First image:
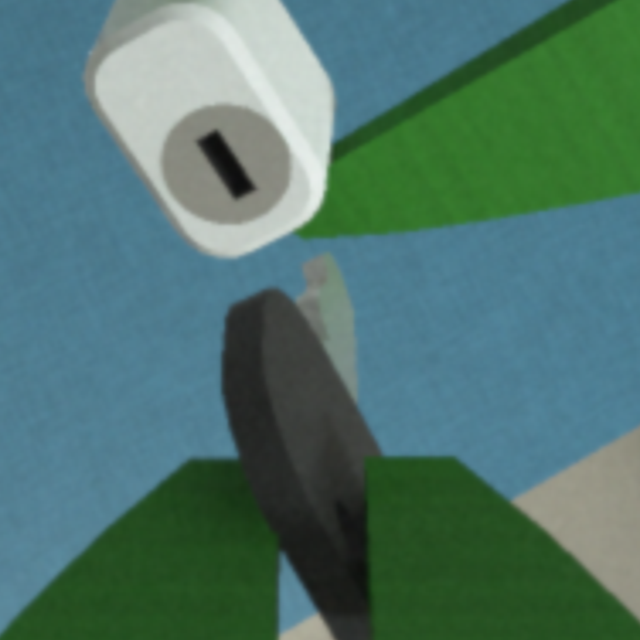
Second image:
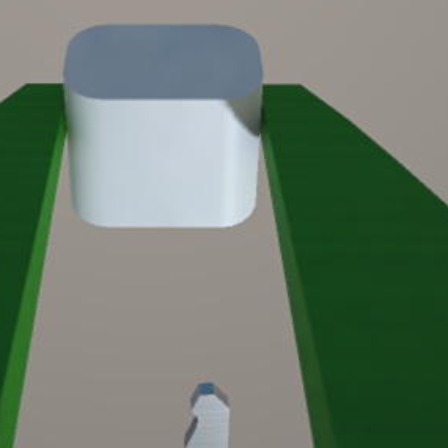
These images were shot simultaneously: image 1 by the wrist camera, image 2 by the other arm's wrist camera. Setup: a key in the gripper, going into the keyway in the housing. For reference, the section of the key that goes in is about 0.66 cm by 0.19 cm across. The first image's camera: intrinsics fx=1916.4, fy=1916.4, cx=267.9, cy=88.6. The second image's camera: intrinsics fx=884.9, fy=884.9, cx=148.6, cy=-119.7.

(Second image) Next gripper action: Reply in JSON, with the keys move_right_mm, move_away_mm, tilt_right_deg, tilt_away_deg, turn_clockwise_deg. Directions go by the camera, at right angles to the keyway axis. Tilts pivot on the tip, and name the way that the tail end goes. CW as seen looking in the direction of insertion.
{"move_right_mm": -3.4, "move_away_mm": 10.7, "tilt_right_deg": 0, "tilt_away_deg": 4, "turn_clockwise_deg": -4}
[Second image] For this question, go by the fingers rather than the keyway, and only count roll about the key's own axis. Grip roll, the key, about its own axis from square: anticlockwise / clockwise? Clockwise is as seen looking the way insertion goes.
anticlockwise
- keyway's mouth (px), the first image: [226, 164]
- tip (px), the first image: [324, 266]
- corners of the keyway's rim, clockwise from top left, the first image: [195, 140], [217, 128], [257, 189], [234, 200]
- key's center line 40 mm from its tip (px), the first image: [328, 539]
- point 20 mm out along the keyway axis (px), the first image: [203, 258]
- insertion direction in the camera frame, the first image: [0.08, -0.37, 0.93]
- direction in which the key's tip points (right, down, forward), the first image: [0.02, -0.33, 0.94]
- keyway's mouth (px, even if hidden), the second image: [187, 191]
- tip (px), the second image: [206, 388]
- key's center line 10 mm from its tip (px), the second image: [205, 437]
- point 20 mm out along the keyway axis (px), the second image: [185, 290]
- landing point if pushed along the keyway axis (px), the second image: [210, 254]
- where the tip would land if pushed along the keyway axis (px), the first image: [339, 136]
